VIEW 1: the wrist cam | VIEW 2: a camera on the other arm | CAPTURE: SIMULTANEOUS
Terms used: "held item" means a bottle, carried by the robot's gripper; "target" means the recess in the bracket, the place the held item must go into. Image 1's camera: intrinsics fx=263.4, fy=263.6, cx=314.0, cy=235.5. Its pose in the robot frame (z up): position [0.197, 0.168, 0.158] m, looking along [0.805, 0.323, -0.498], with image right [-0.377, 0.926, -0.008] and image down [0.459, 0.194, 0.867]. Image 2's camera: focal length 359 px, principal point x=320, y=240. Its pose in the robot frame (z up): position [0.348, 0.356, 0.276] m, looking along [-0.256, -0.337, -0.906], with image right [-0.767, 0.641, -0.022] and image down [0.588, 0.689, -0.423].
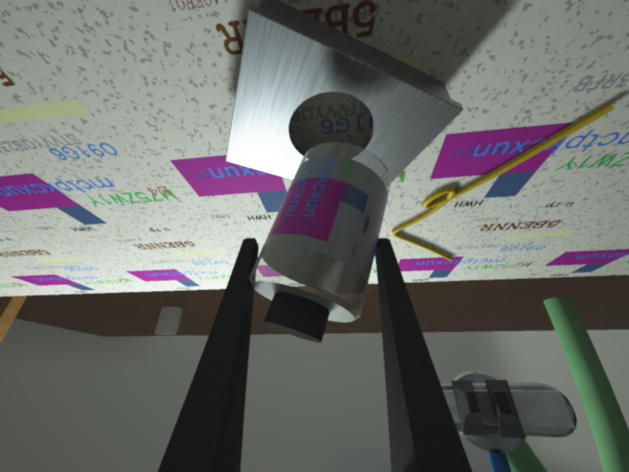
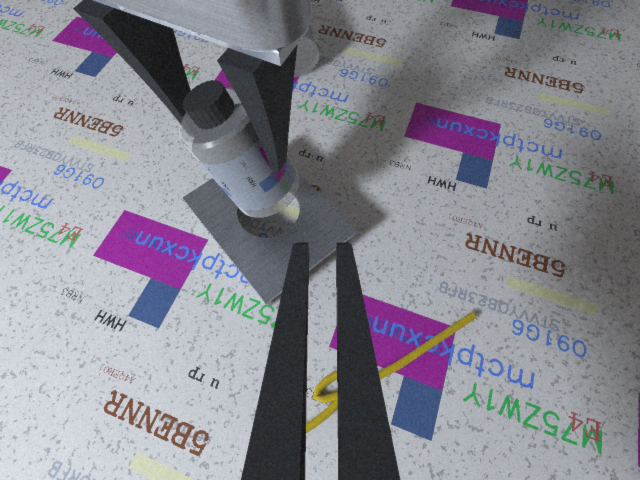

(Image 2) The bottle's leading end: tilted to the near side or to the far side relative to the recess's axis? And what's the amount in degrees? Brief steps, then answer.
Leading end at x=269, y=190
50 mm back along its center line: x=234, y=140
If it were straight, that would be at x=256, y=144
The difference has a component of 11.6 px to the far side
At about 1.31 px/mm, that's 11.6 / 1.31 = 8.9 mm
Its tail end leans asin(8.9 / 50) = 10° that way, so its leading end points to the near side
So: 10° to the near side
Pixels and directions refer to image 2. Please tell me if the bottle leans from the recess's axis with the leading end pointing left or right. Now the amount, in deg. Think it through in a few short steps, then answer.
Leading end at x=269, y=190
50 mm back along its center line: x=234, y=140
If it were straight, that would be at x=256, y=144
The difference has a component of 20.6 px left
At about 1.7 px/mm, that's 20.6 / 1.7 = 12.1 mm
Its tail end leans asin(12.1 / 50) = 14° that way, so its leading end points right
So: 14° right
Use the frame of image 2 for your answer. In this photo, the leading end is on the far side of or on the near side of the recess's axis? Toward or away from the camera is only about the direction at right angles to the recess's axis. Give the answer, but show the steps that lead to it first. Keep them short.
Image 2: leading end at x=269, y=190, recess at x=268, y=209
Image 1: leading end at x=345, y=175, recess at x=330, y=132
Let g be the gap along the axis, d the offset away from image 2's camera, and s the offset to the right in image 2
s ≈ 4.4 mm
In image 2 it looks 12.7 mm out along the axis: 0.52 g + 0.85 d - 0.01 s = 12.7
In image 1 it looks 21.7 mm out along the axis: 0.63 g - 0.59 d - 0.51 s = 21.7
Solving: g = 33.1 mm, d = -5.3 mm
So: near side
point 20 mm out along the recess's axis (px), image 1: x=331, y=157
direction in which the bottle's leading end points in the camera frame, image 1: [0.30, -0.85, 0.43]
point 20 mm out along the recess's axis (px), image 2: x=264, y=196
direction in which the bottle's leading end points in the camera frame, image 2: [0.30, 0.49, 0.82]
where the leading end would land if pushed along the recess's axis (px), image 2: x=275, y=213
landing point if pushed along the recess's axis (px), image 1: x=342, y=133
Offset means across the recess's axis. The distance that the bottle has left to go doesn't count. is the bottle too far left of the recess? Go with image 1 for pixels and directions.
no
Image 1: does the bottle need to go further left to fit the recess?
yes
